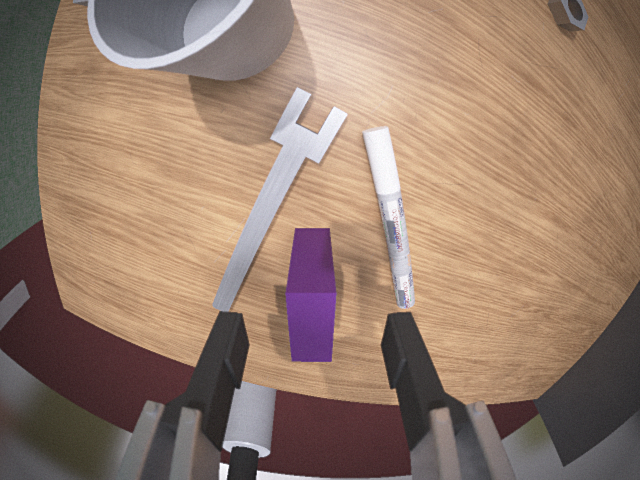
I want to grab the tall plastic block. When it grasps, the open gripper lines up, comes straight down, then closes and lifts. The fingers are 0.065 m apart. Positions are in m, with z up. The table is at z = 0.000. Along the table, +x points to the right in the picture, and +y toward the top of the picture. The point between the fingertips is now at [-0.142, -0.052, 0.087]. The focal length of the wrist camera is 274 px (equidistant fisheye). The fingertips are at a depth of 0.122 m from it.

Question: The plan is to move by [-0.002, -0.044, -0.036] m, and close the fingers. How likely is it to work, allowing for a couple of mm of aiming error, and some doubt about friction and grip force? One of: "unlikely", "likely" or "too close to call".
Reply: likely

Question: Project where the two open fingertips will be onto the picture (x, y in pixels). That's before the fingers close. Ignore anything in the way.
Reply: [264, 335] and [361, 335]

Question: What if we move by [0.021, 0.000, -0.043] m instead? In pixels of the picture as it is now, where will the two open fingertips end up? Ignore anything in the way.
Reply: [294, 277] and [402, 276]

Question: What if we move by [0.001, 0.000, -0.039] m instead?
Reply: [261, 281] and [372, 281]

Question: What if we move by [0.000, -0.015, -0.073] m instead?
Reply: [269, 268] and [360, 269]

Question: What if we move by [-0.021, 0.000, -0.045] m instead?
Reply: [227, 274] and [334, 276]
